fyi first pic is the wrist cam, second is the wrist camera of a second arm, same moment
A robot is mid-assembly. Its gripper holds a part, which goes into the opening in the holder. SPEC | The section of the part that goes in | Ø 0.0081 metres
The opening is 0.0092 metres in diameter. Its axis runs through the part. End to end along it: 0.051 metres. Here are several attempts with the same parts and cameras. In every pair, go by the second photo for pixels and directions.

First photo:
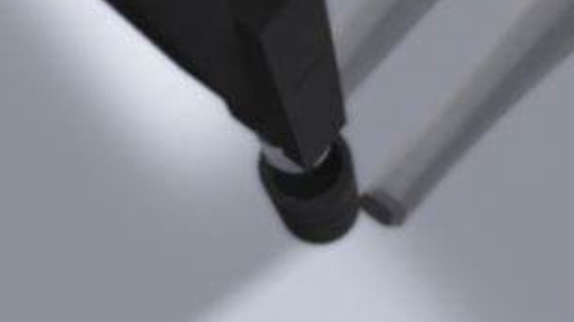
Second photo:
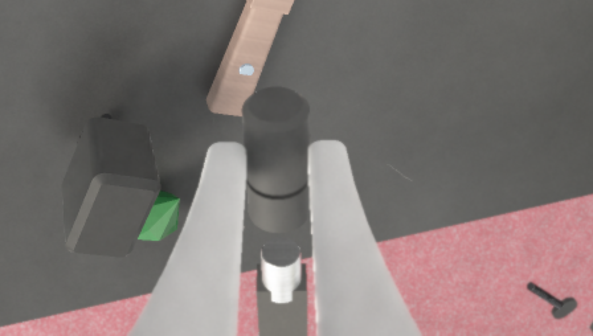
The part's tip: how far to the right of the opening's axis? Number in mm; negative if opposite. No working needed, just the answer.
0.0
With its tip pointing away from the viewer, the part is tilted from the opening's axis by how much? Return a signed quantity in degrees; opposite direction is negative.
0
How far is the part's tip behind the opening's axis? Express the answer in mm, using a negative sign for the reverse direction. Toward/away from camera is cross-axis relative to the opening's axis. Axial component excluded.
0.0
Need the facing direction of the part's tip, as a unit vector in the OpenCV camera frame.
[-0.03, -0.82, -0.57]

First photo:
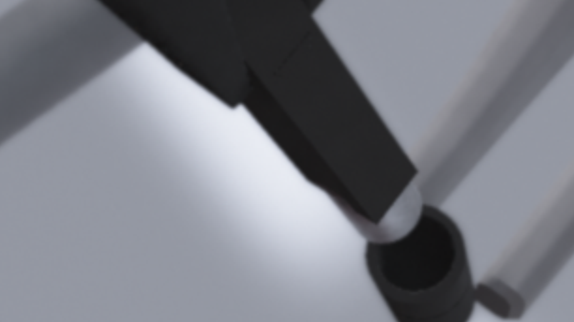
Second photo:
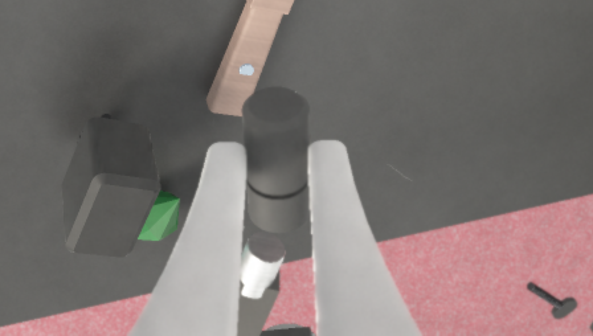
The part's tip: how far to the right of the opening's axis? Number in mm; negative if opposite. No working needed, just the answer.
-2.8
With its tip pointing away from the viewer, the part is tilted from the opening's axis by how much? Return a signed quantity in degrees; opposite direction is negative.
0
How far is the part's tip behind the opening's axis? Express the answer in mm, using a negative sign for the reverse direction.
-0.4
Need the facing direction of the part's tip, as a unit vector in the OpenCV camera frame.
[0.28, -0.80, -0.54]

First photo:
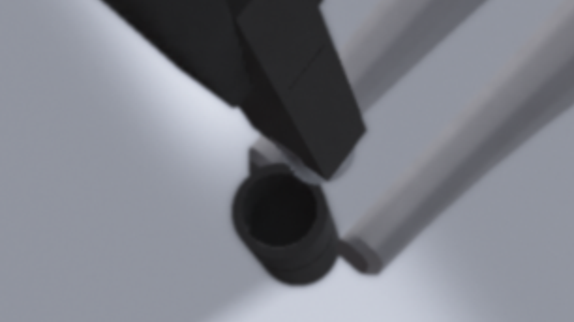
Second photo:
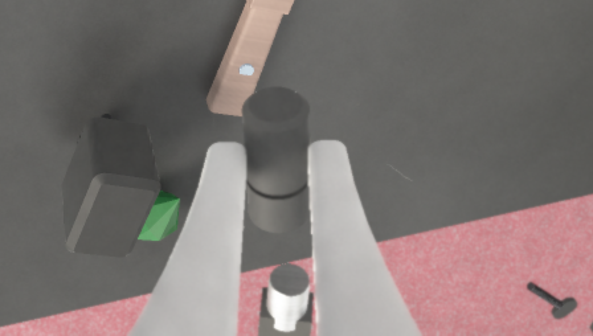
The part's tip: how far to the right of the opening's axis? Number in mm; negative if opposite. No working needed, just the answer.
1.6
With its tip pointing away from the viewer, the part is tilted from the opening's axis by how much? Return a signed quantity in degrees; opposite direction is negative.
-1
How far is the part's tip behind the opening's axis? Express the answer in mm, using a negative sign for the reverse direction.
-7.2
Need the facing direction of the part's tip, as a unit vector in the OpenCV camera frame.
[0.05, -0.81, -0.59]
